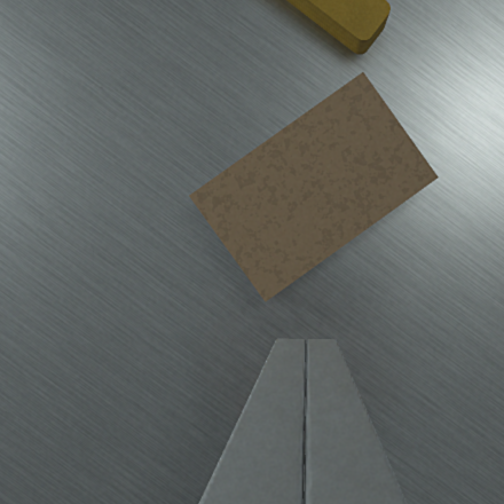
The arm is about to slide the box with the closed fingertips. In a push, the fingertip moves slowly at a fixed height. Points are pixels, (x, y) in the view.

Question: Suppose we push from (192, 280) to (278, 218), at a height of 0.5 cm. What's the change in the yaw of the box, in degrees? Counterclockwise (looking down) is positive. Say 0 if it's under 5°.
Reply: 0

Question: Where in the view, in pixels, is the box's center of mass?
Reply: (314, 189)
